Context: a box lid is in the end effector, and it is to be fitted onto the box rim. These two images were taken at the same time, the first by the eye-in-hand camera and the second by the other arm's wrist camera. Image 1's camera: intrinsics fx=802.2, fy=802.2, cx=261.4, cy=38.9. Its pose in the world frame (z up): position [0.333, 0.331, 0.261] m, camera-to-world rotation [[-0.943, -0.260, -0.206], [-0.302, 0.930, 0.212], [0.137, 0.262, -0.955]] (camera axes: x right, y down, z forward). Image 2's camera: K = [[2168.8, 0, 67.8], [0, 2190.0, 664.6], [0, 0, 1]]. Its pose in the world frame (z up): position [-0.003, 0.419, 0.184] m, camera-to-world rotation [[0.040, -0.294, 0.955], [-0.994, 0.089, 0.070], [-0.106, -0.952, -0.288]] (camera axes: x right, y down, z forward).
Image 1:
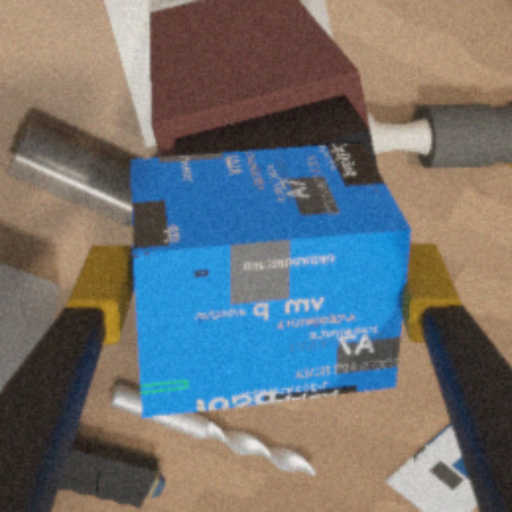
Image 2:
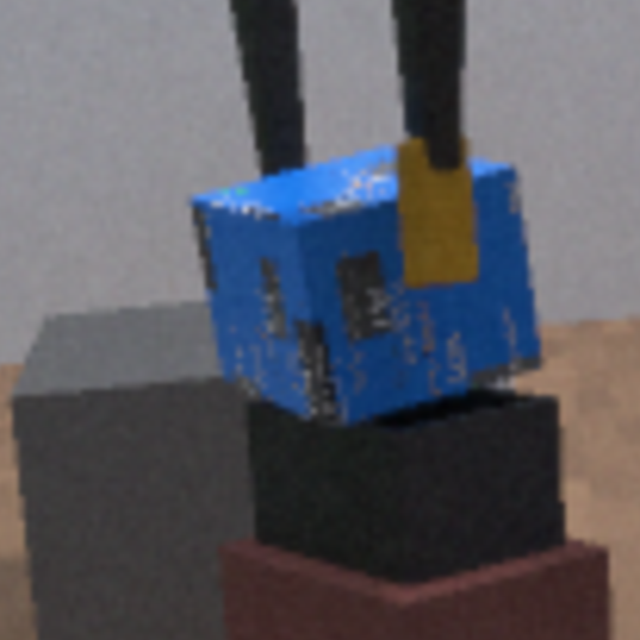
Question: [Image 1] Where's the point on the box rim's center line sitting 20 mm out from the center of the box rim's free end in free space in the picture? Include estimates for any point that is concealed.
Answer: (310, 275)
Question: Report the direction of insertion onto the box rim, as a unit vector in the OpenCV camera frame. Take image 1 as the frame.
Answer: [-0.14, -0.26, 0.96]
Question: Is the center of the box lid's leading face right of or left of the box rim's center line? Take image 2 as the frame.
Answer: left
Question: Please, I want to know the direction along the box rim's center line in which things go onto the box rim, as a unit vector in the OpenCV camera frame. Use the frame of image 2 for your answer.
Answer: [0.11, 0.95, 0.29]
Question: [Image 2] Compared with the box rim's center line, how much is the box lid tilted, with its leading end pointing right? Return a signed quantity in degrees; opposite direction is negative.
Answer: 5
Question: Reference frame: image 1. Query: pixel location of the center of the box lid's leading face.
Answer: (248, 224)
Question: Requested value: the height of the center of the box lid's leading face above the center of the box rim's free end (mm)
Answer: 2 mm
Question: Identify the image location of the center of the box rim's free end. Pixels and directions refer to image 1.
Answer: (289, 217)
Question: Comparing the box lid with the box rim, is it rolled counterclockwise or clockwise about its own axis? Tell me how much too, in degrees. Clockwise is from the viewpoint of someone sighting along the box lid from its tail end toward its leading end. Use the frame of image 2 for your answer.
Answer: clockwise, 12°
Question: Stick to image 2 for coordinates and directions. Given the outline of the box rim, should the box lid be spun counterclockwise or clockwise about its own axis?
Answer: counterclockwise
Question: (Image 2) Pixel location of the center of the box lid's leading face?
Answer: (374, 374)
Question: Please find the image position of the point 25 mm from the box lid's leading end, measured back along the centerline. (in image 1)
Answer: (272, 319)
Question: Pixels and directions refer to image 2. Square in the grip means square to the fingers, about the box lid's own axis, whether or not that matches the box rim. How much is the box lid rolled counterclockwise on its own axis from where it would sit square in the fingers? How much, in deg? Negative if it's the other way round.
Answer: -1
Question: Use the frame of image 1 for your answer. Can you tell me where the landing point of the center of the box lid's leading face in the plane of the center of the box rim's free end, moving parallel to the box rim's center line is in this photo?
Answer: (246, 217)
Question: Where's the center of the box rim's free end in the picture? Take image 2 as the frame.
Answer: (396, 400)
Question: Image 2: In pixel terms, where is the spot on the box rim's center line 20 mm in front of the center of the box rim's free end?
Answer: (387, 249)
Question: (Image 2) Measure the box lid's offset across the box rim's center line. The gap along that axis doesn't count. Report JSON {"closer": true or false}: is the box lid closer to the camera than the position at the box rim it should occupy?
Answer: {"closer": false}
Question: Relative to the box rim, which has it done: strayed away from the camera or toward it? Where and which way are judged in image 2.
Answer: away
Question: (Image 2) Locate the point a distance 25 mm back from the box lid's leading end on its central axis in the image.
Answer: (345, 193)
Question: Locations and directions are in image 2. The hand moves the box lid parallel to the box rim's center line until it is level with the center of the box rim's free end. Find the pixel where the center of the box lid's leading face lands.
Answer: (376, 391)
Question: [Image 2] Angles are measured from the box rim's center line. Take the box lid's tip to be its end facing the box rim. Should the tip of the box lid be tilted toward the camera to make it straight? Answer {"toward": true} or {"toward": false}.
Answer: {"toward": true}
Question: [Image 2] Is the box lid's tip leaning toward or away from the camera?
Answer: It's leaning away from the camera.
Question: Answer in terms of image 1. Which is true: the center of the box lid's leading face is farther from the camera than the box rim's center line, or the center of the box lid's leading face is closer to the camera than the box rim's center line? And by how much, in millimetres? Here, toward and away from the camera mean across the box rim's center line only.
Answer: closer, 3 mm
